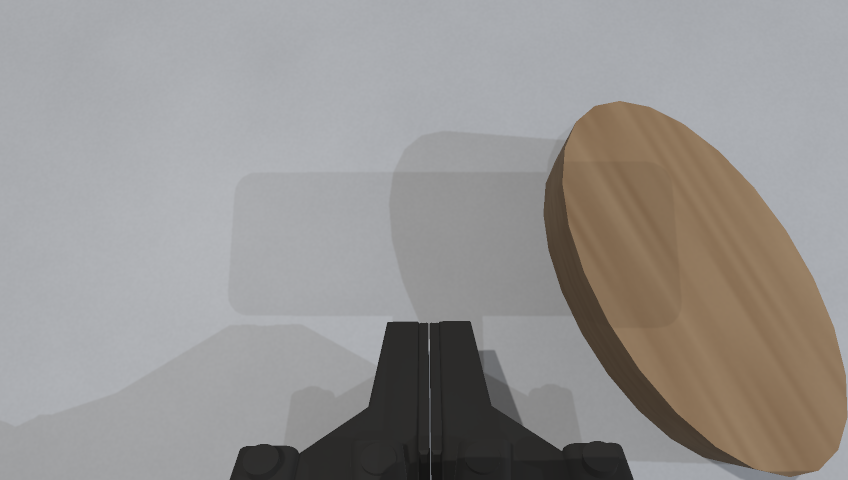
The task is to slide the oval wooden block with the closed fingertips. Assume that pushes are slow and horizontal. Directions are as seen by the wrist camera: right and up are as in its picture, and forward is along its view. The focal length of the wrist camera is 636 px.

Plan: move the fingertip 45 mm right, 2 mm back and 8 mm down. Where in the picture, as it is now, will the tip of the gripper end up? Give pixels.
(694, 408)

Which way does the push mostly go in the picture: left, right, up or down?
right

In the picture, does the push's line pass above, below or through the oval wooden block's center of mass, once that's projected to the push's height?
Below it

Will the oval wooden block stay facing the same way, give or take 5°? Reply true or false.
false

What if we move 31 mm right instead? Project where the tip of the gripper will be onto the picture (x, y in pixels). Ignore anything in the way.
(608, 360)

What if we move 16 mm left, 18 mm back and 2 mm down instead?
(324, 395)
